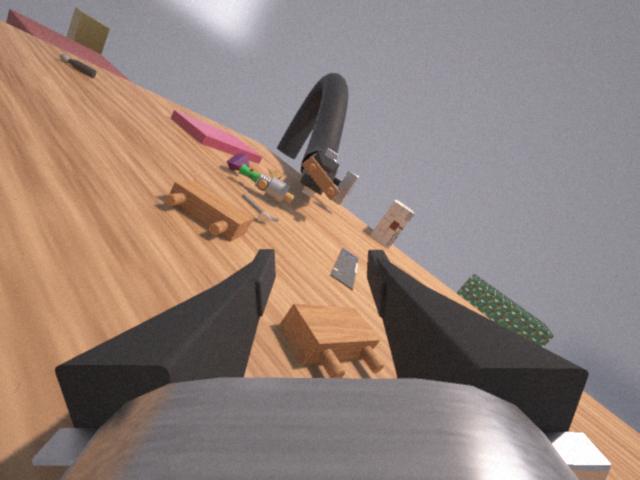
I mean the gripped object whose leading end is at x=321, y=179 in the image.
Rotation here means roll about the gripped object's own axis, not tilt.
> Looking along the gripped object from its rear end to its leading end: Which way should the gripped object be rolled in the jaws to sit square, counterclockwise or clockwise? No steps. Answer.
clockwise
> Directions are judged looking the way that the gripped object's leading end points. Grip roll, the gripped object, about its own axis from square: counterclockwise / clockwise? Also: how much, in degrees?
counterclockwise, 19°
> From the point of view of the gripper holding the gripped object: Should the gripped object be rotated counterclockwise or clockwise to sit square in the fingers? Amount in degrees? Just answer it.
clockwise, 19°
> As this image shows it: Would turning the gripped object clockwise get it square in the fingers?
no
